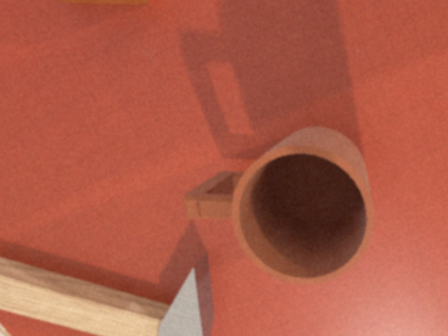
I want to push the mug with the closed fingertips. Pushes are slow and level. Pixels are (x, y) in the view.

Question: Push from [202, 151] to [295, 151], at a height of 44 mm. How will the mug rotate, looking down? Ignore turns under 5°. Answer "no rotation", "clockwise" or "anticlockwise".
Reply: clockwise
